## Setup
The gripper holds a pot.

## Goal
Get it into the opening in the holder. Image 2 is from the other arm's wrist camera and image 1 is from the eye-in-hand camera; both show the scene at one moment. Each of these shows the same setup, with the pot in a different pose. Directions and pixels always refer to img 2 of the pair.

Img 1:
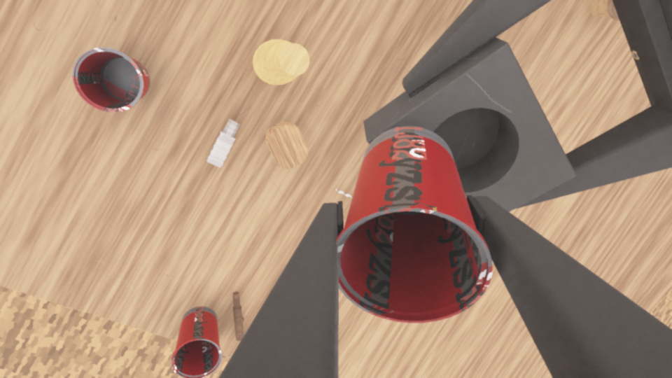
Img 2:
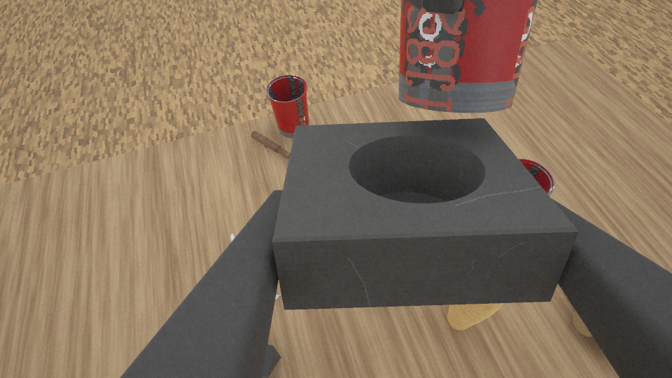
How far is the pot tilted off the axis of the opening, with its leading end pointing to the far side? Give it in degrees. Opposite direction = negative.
-9
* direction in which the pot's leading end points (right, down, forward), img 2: [0.00, 0.90, 0.43]
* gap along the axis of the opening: 11 mm

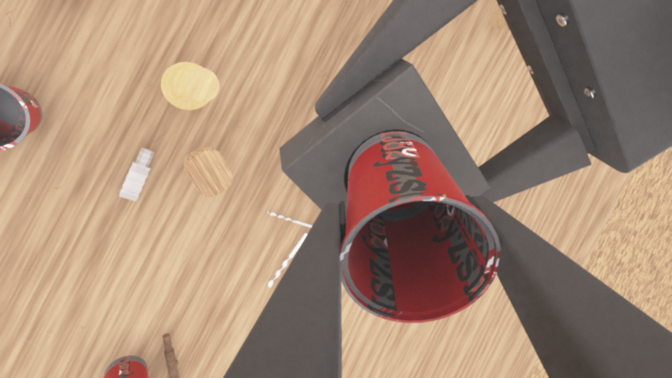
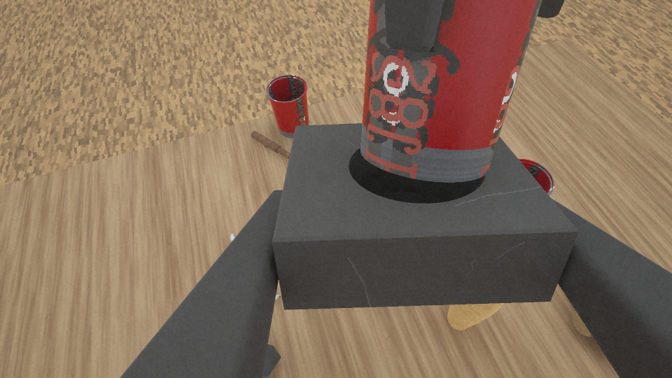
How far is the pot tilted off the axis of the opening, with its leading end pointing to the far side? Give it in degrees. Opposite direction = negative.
-9
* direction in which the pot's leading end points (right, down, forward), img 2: [-0.07, 0.90, 0.43]
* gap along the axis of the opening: 4 mm

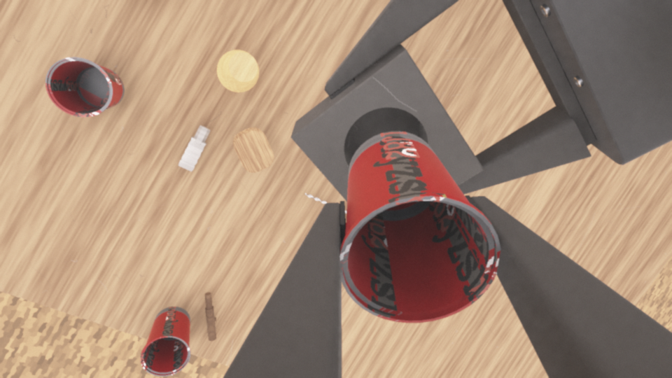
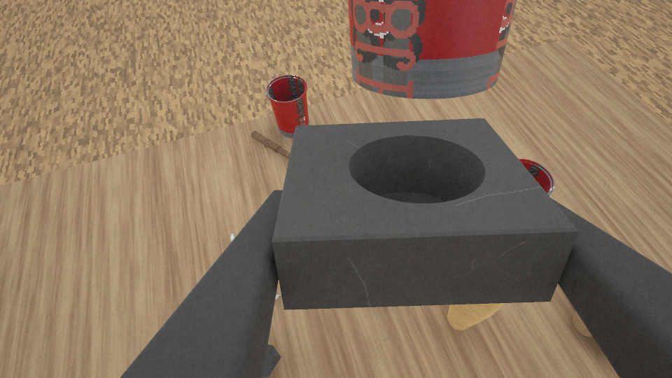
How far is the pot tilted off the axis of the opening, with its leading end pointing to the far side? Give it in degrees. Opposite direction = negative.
0
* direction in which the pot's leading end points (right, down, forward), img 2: [0.04, 0.83, 0.55]
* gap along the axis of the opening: 28 mm

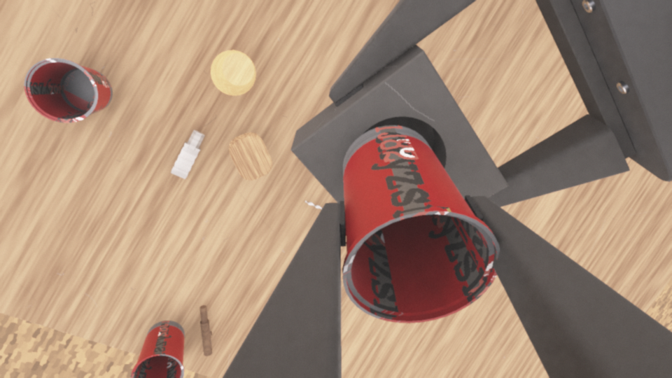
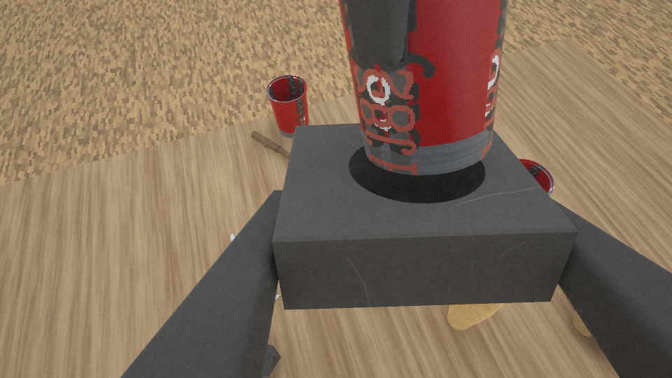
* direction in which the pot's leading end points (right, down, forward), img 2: [0.16, 0.83, 0.53]
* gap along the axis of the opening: 5 mm

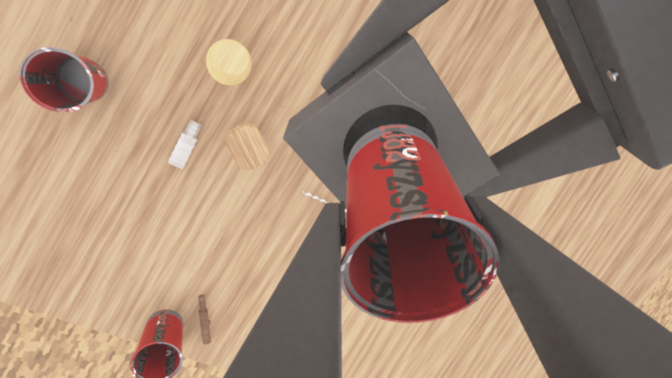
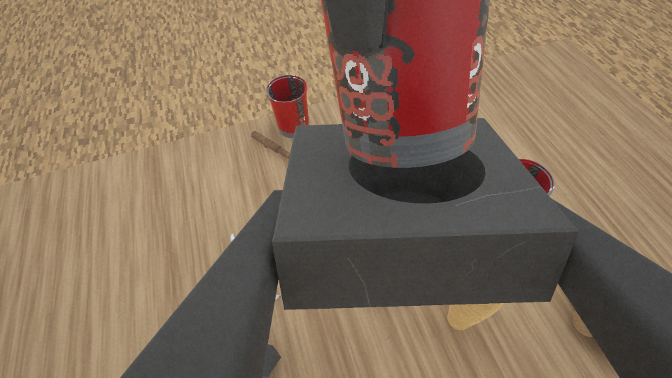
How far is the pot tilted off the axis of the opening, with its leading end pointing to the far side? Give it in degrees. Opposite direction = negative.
-2
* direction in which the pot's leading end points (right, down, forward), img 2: [0.13, 0.85, 0.51]
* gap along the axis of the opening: 8 mm

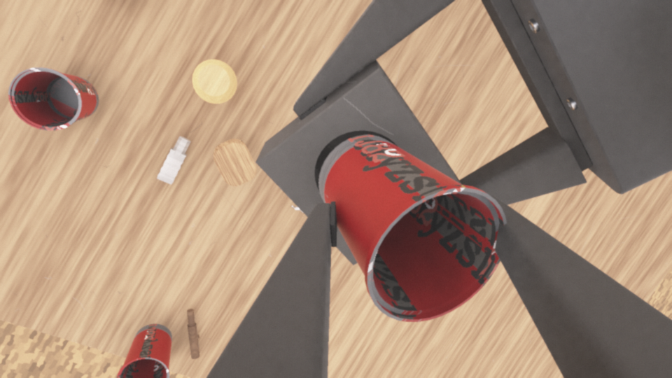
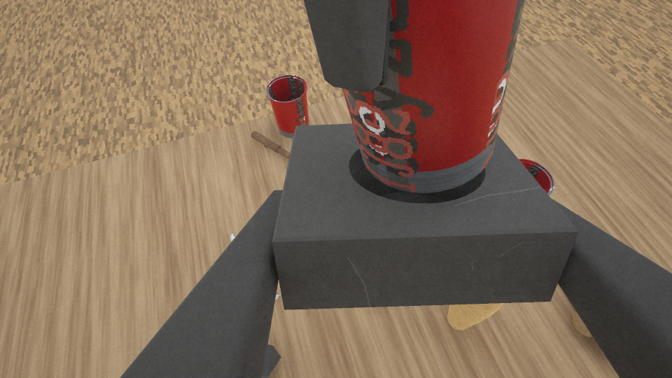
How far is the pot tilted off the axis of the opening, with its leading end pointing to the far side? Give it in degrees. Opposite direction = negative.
18
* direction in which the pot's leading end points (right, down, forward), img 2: [0.21, 0.62, 0.75]
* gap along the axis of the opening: 8 mm
